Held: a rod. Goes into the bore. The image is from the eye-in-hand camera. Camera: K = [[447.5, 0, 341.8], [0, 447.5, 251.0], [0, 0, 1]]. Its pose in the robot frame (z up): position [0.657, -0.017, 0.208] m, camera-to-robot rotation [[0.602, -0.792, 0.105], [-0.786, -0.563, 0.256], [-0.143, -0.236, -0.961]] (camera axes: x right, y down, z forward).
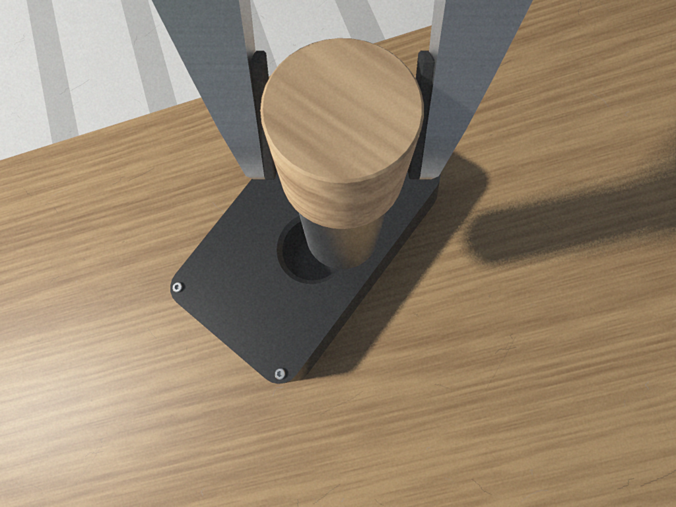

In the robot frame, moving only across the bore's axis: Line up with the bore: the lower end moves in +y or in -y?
+y

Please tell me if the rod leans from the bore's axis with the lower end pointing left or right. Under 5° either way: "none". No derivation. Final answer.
Left

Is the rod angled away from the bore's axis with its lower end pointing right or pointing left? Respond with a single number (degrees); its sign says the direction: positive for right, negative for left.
-8

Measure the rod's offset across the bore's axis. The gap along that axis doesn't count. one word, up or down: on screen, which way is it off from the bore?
down

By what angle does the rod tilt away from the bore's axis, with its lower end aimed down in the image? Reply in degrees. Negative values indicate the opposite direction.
1

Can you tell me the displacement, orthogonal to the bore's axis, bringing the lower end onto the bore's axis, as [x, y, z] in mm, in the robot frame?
[-7.4, 16.4, 0.0]

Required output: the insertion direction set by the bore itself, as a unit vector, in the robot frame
[0.00, 0.00, -1.00]

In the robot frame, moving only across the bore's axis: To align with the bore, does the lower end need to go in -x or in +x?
-x
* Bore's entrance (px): x=312, y=247
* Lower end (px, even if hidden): x=342, y=235
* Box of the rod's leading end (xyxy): [312, 207, 372, 264]
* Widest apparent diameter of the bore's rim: 65 px
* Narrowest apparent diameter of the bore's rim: 61 px
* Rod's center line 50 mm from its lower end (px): x=342, y=179
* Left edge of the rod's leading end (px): x=312, y=235
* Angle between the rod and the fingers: 35°
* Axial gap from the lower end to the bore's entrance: 31.1 mm
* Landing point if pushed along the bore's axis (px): x=352, y=255
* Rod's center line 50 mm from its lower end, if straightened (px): x=314, y=182
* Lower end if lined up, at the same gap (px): x=295, y=226
